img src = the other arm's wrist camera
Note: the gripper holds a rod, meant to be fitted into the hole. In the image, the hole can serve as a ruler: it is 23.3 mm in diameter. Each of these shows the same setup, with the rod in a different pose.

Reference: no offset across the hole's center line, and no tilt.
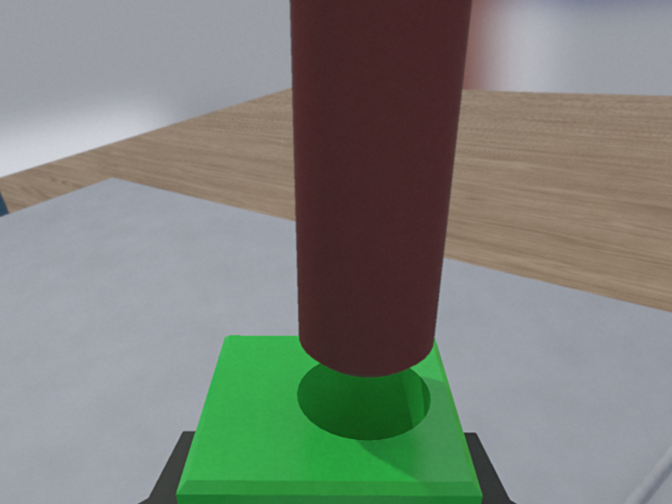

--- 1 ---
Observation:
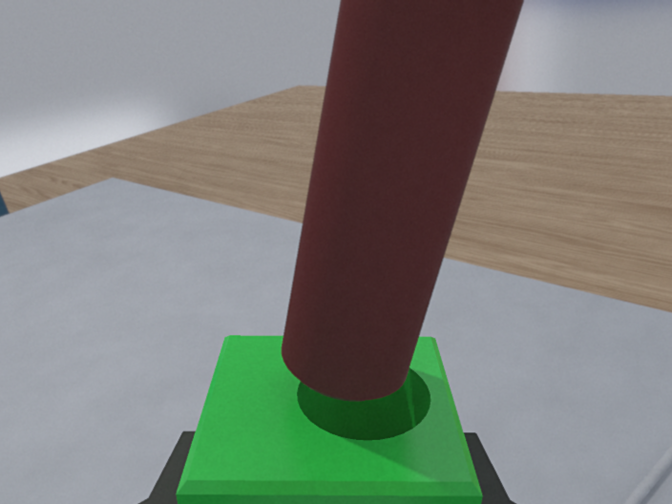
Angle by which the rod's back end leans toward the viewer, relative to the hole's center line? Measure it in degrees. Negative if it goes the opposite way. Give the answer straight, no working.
0
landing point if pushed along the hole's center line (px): (342, 384)
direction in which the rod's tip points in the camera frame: [-0.18, 0.86, 0.47]
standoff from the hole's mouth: 4 mm

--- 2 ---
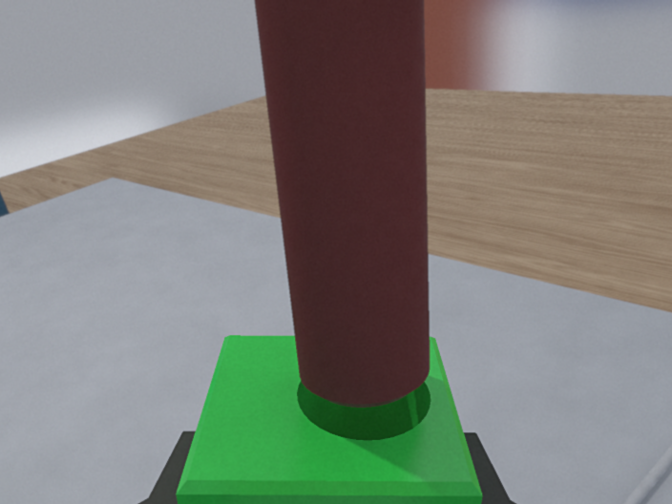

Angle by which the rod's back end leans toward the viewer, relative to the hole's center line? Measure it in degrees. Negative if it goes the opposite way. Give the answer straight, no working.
-5
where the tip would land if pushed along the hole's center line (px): (363, 392)
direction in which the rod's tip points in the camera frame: [0.08, 0.92, 0.38]
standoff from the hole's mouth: 4 mm

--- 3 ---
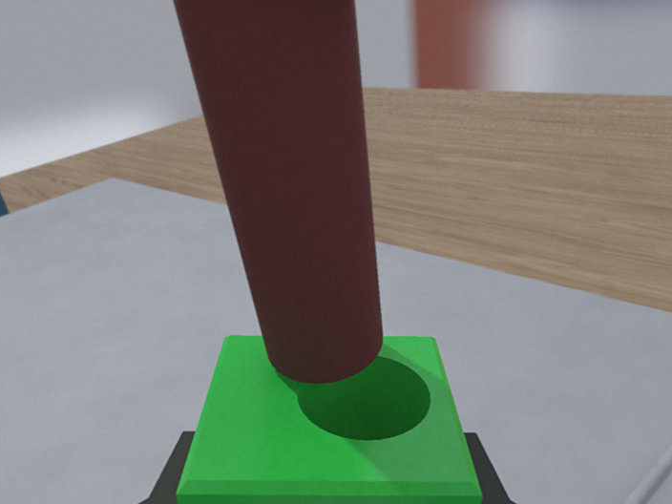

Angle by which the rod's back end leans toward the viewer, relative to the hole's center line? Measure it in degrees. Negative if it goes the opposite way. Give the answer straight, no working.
+10
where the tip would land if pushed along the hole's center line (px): (325, 355)
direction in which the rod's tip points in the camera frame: [0.12, 0.79, 0.61]
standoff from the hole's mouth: 2 mm

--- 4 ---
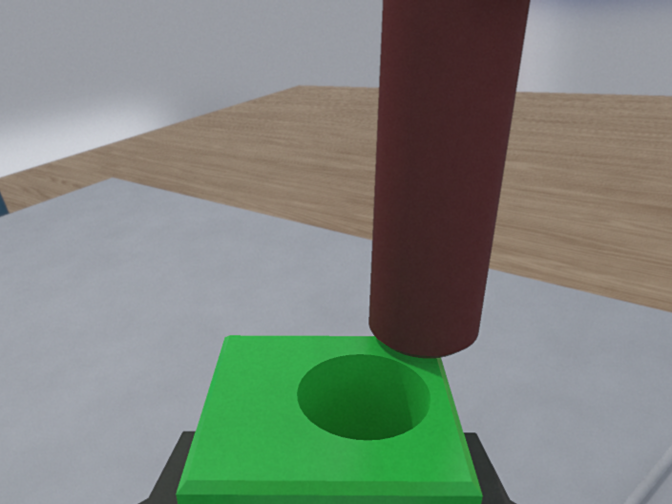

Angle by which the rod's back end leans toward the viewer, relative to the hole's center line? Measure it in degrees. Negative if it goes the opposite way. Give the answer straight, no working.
0
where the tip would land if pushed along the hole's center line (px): (422, 333)
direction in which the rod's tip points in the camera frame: [0.00, 0.88, 0.47]
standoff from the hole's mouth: 0 mm

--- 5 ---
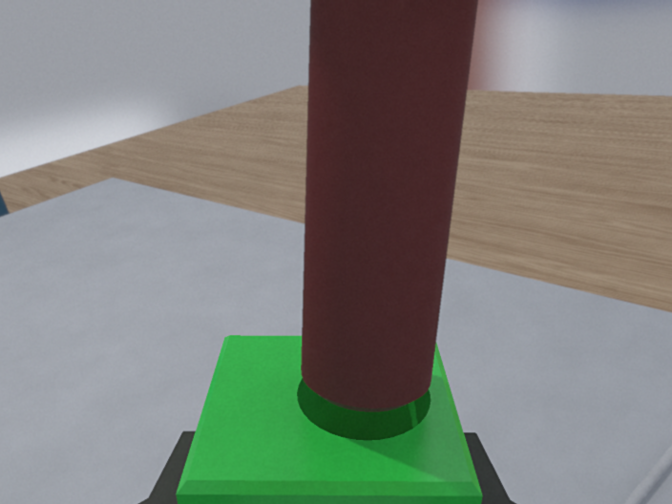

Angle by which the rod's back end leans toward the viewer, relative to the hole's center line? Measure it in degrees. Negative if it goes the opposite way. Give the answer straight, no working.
-7
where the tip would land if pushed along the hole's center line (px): (364, 393)
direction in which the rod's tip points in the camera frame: [-0.04, 0.93, 0.36]
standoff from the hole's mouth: 3 mm

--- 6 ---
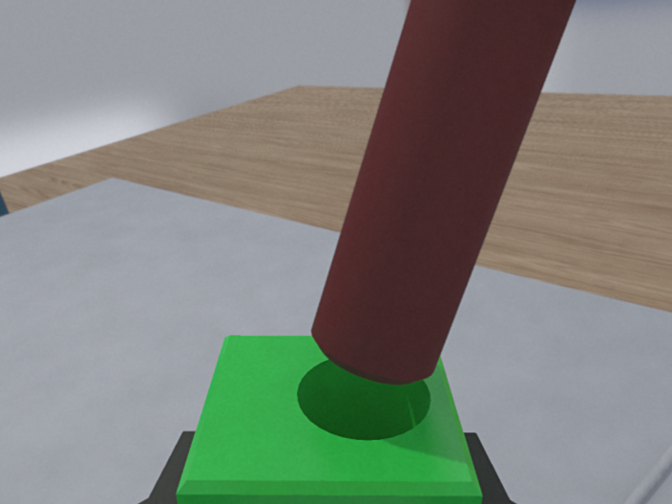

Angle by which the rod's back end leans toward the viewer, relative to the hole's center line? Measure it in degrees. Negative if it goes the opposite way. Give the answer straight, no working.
-12
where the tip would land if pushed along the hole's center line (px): (368, 384)
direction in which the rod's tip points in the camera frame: [-0.28, 0.92, 0.28]
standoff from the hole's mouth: 6 mm
